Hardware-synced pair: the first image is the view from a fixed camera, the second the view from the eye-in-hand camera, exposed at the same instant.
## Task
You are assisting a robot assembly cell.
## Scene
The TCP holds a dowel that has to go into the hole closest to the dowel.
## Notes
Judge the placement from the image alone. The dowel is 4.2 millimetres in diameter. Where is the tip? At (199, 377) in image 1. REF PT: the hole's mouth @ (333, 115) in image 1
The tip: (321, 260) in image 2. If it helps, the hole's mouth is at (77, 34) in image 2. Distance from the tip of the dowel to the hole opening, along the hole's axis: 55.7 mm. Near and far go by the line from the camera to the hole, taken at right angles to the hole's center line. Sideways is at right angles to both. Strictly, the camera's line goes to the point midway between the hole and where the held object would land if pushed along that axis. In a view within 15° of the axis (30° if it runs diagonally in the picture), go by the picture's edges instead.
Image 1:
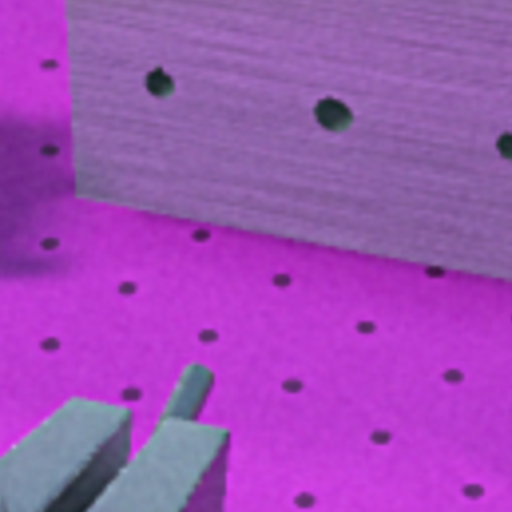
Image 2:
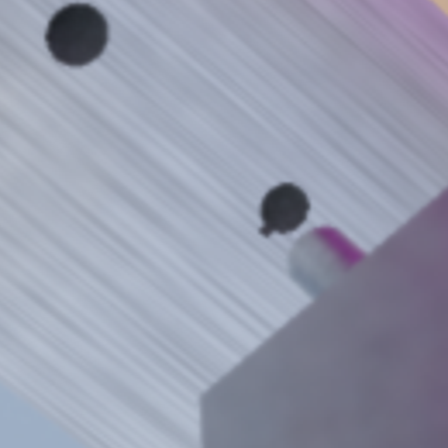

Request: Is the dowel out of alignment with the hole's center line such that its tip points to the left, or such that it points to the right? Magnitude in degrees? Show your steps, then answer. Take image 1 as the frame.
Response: Tip at (199, 377)
10 mm back along its center line: (172, 431)
If it were straight, that would be at (172, 431)
The difference has a component of 0.1 px to the right
At about 8.4 px/mm, that's 0.1 / 8.4 = 0.0 mm
Its rear end leans asin(0.0 / 10) = 0° that way
So: 0°
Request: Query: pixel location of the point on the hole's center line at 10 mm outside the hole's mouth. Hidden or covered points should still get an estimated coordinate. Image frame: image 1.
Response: (312, 158)
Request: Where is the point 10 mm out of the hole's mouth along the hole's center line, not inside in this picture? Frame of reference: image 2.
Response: (108, 63)
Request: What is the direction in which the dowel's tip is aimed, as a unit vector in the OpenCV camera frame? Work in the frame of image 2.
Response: [-0.23, -0.14, 0.96]
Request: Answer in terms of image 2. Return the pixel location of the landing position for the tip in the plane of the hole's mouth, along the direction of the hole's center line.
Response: (81, 41)
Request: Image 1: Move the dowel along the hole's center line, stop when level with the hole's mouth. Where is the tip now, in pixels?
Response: (328, 113)
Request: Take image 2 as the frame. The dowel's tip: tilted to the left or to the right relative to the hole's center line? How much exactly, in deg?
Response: Hard to tell from this view: somewhere between 8° left and 31° right. I'd look again from closer, or from another side.
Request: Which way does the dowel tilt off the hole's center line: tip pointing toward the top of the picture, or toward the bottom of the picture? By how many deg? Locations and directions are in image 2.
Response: Unclear from this view: somewhere between 23° up and 17° down. I'd look again from closer, or from another side.
